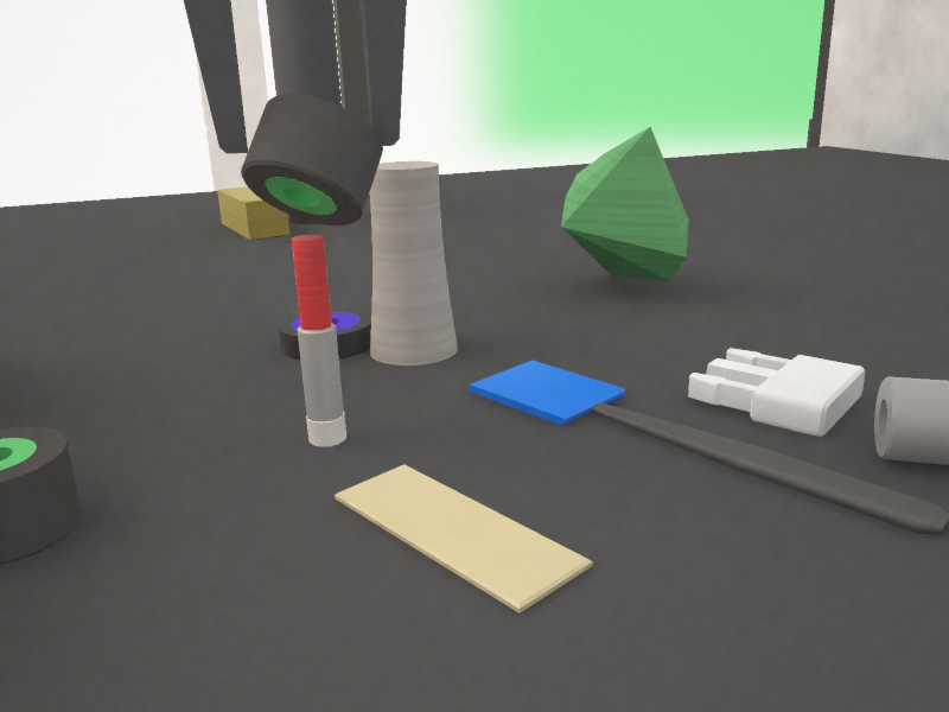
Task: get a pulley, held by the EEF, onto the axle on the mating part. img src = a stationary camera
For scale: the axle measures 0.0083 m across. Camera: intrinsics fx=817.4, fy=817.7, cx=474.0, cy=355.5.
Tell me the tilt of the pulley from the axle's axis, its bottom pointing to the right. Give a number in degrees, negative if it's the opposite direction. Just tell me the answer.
-23.3
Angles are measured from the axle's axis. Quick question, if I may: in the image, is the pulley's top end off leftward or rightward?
It is off 23.3° rightward.
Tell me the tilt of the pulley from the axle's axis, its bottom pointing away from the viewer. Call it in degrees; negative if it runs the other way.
-32.1
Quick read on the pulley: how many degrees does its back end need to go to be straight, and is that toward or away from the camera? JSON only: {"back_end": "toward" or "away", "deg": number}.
{"back_end": "toward", "deg": 32.1}
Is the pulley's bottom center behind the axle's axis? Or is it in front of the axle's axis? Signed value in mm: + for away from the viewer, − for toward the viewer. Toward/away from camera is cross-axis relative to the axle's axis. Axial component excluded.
-1.5
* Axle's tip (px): x=307, y=237
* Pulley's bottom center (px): x=301, y=197
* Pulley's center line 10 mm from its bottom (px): x=313, y=163
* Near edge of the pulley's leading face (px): x=313, y=175
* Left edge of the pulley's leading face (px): x=240, y=177
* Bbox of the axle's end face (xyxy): [291, 234, 323, 241]
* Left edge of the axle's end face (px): x=291, y=238
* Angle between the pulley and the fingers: 34.1 deg
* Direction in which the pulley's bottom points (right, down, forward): [-0.26, 0.93, -0.26]
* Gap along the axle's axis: 10.9 mm
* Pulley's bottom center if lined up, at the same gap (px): x=303, y=196
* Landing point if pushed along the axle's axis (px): x=305, y=239
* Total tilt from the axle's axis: 38.9 deg
